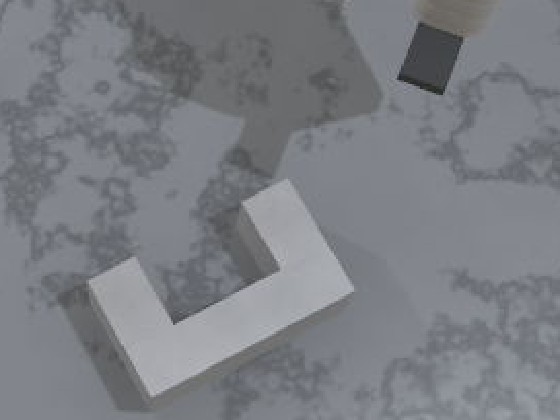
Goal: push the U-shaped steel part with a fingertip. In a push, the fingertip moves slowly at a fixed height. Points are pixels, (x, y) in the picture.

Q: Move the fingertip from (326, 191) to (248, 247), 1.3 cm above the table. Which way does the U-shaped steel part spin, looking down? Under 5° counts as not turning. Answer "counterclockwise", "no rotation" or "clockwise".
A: counterclockwise

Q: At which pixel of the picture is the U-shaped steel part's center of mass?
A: (224, 306)
